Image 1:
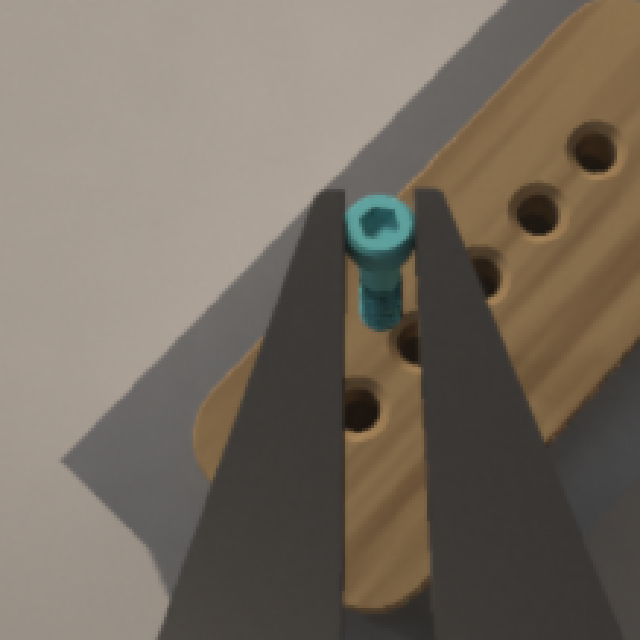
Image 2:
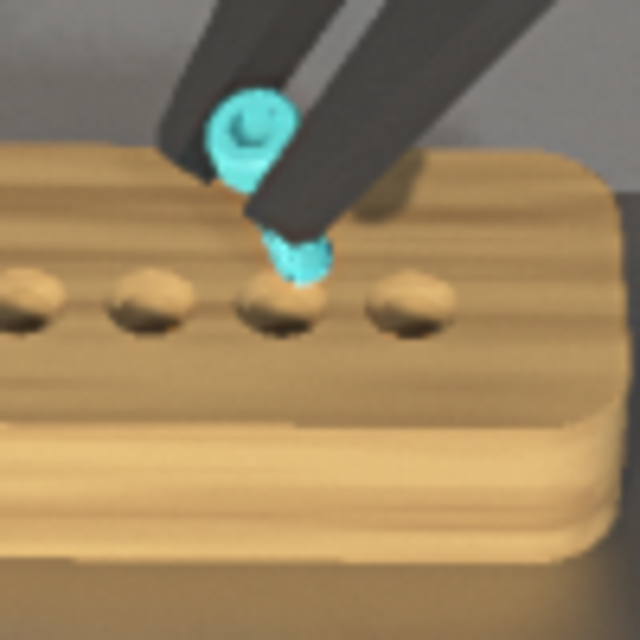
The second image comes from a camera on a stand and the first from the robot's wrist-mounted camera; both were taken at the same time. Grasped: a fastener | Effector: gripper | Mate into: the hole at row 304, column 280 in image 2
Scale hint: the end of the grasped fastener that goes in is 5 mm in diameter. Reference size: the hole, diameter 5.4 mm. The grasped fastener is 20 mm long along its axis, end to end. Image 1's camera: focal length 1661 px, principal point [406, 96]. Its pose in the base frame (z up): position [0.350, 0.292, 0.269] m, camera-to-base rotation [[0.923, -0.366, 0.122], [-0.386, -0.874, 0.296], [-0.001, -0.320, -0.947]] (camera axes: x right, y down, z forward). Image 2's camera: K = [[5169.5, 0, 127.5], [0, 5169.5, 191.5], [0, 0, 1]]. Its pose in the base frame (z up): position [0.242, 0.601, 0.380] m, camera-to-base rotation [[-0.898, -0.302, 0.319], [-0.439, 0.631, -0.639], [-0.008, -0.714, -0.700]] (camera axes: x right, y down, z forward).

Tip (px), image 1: [381, 313]
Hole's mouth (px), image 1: [419, 341]
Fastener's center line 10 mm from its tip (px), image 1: [380, 270]
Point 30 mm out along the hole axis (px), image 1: [421, 290]
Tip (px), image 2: [305, 260]
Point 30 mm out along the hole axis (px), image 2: [285, 41]
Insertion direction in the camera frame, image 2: [0.01, 0.71, 0.70]
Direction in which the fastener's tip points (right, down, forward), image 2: [0.24, 0.54, 0.81]
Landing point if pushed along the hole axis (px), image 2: [303, 341]
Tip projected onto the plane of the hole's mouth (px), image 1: [382, 329]
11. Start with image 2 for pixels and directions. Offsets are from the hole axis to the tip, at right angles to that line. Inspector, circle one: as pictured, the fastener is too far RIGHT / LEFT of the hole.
Right
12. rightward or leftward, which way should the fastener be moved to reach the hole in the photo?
leftward
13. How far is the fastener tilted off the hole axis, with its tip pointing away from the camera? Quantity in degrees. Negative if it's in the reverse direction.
12.1
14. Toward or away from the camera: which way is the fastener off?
Toward the camera
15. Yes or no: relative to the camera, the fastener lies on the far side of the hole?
No
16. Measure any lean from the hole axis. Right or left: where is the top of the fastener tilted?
left
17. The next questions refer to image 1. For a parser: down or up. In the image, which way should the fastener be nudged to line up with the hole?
down
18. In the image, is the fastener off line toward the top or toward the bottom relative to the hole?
Toward the top
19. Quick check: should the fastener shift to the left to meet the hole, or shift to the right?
It should shift to the right.
